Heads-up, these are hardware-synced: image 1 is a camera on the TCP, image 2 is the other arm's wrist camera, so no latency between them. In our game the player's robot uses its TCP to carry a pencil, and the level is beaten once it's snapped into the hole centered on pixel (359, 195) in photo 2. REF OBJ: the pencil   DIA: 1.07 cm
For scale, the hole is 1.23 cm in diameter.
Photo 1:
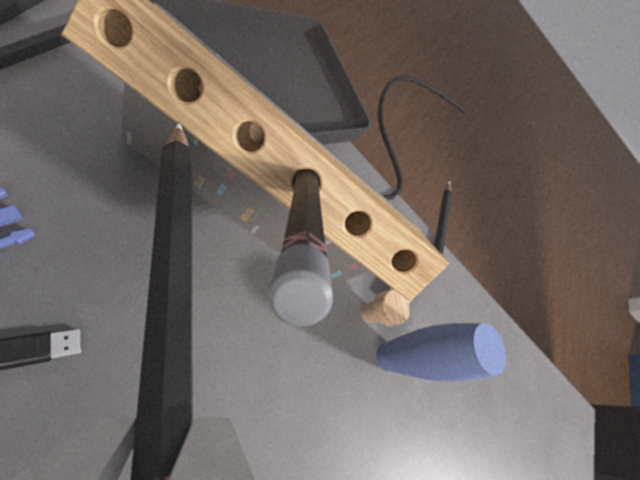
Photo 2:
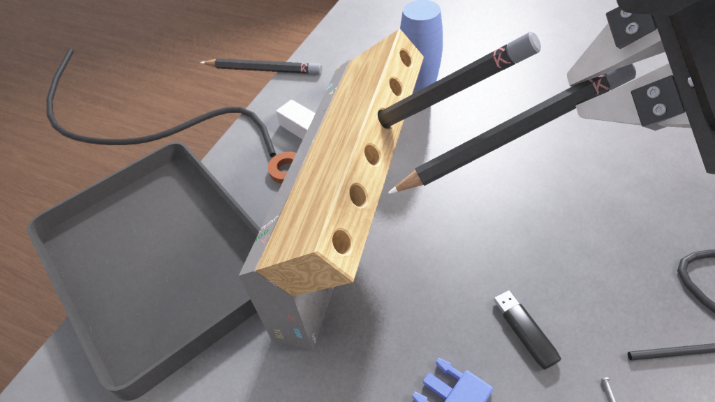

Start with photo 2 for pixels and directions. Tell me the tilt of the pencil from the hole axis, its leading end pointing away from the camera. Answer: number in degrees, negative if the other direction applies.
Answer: -31.0

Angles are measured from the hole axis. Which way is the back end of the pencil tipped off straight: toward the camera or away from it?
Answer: The back end is tipped away from the camera.

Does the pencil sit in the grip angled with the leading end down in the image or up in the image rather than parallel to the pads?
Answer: down

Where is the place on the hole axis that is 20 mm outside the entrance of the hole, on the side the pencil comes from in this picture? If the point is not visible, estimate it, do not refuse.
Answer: x=387, y=184

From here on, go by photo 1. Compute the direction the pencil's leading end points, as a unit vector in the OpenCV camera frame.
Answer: [-0.24, -0.75, 0.61]

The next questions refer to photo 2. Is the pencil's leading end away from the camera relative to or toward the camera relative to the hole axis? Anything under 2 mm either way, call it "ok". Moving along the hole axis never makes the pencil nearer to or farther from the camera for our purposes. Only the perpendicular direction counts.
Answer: away

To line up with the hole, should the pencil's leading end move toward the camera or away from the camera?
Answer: toward

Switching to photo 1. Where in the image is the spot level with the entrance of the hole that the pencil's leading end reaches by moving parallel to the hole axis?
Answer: x=186, y=124

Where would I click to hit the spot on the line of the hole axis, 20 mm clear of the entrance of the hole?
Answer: x=164, y=81

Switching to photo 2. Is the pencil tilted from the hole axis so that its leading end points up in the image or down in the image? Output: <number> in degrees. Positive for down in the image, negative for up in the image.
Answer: 6.3

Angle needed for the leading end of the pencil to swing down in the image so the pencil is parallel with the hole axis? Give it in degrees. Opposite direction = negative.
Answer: -6.3

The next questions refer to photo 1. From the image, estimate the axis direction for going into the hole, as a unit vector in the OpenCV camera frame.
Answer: [-0.03, -0.36, 0.93]

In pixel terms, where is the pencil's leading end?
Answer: x=178, y=125

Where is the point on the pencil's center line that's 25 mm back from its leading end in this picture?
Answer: x=177, y=165

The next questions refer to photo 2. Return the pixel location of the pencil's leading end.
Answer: x=389, y=192

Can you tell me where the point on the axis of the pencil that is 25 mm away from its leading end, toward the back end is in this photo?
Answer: x=431, y=171

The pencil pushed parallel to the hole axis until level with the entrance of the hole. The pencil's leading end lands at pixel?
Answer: x=377, y=197

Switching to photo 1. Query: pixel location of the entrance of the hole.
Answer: x=185, y=85

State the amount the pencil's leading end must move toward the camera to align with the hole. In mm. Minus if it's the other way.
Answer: 1.0

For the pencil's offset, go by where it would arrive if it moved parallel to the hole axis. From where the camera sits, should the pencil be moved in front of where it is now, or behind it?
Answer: in front

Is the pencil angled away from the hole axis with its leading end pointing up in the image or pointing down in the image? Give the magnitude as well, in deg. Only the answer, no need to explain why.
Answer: 27.9° up

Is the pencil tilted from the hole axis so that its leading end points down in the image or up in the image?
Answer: up
